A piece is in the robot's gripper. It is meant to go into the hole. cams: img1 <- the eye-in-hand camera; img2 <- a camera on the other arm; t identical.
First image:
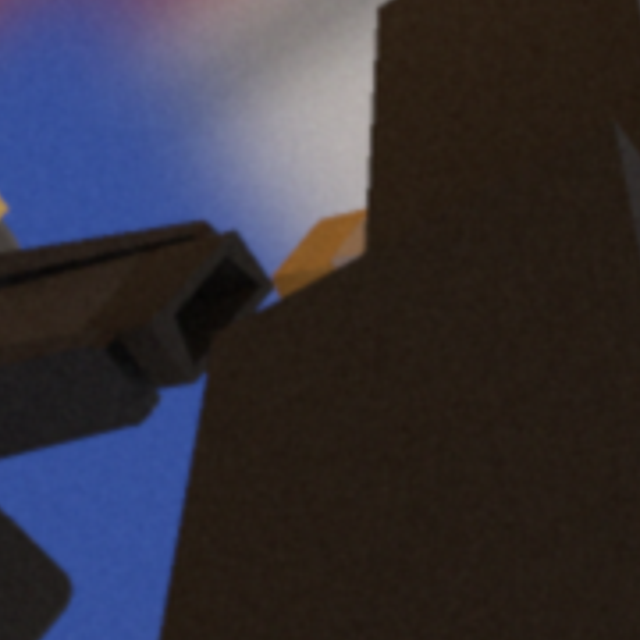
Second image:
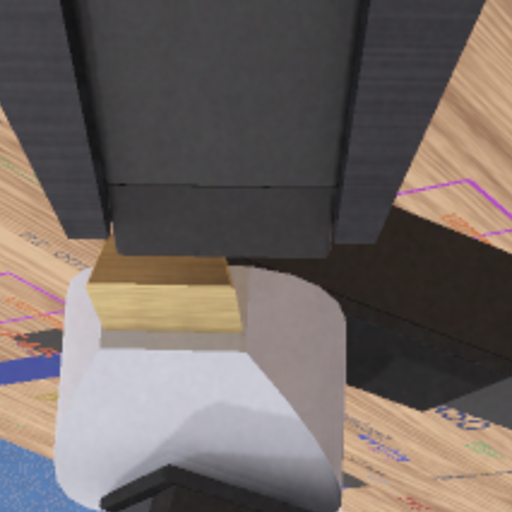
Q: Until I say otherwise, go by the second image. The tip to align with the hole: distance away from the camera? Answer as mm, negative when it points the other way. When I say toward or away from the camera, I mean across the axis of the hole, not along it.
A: 0.2
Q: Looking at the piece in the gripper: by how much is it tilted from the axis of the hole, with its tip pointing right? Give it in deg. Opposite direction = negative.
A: -4
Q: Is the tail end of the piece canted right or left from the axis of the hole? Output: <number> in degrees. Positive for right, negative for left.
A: 4
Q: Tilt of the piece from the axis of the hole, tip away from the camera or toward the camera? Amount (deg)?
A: 1 degree toward
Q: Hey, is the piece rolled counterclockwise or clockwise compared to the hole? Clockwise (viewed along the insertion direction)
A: Counterclockwise
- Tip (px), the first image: (306, 265)
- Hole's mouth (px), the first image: (214, 304)
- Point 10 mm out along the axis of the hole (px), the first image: (277, 291)
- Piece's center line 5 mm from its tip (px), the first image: (336, 259)
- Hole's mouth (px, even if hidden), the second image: (223, 206)
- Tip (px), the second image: (160, 259)
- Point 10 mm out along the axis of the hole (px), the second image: (224, 253)
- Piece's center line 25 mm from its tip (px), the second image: (187, 347)
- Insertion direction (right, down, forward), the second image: [0.01, -0.29, -0.96]
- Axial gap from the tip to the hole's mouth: 10.0 mm
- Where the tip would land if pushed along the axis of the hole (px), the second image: (155, 213)
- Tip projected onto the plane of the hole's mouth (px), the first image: (244, 278)
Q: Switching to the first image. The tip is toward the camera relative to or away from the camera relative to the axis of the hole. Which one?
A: Away
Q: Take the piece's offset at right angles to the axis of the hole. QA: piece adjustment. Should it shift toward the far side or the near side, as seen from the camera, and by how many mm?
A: Near side, 5.2 mm
